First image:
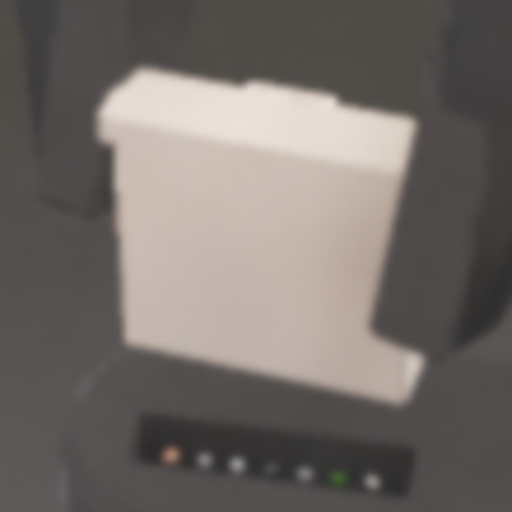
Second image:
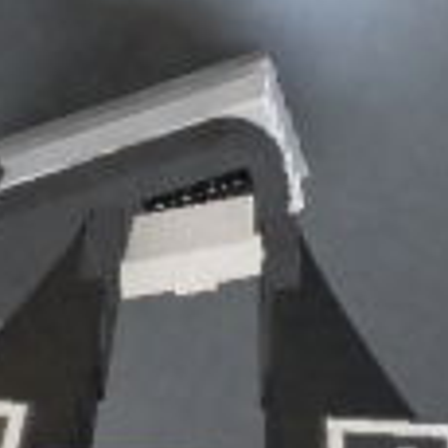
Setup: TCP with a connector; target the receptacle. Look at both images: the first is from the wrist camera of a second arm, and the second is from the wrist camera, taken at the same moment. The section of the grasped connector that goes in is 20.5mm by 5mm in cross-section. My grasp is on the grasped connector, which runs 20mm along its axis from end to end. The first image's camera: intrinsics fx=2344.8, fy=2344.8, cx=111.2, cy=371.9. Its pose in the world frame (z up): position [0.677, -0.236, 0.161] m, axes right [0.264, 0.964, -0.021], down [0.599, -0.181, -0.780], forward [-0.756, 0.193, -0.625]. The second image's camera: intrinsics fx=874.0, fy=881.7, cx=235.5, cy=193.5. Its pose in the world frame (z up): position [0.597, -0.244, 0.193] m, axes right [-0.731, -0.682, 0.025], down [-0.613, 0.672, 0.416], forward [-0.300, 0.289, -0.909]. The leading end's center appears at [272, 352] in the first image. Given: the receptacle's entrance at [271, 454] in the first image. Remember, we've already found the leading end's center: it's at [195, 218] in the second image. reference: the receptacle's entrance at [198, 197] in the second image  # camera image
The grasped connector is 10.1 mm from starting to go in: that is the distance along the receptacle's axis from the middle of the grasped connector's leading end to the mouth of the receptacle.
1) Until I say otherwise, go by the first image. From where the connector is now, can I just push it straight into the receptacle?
Not yet. Turn the connector 8° counterclockwise, as seen from its rear end. Then slide it straight in.

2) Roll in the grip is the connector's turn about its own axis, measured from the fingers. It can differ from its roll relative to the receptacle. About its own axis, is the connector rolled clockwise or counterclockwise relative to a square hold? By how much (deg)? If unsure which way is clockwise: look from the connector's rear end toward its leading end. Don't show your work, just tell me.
counterclockwise, 14°

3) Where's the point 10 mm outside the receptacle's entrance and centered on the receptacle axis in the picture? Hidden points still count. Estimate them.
[272, 353]

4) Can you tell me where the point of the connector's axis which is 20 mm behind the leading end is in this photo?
[273, 123]

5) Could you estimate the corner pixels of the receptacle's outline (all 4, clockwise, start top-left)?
[139, 411], [417, 447], [408, 498], [124, 461]

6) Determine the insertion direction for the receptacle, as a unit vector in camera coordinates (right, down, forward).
[0.04, 0.73, 0.68]

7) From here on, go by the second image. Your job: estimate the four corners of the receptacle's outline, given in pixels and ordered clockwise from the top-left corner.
[139, 201], [247, 166], [257, 192], [150, 227]

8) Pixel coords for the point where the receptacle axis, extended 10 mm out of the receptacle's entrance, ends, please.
[195, 218]

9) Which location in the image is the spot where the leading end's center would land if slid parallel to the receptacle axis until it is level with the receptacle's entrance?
[198, 197]

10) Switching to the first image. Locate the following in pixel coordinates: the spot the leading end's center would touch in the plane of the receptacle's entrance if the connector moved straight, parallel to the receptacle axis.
[271, 453]
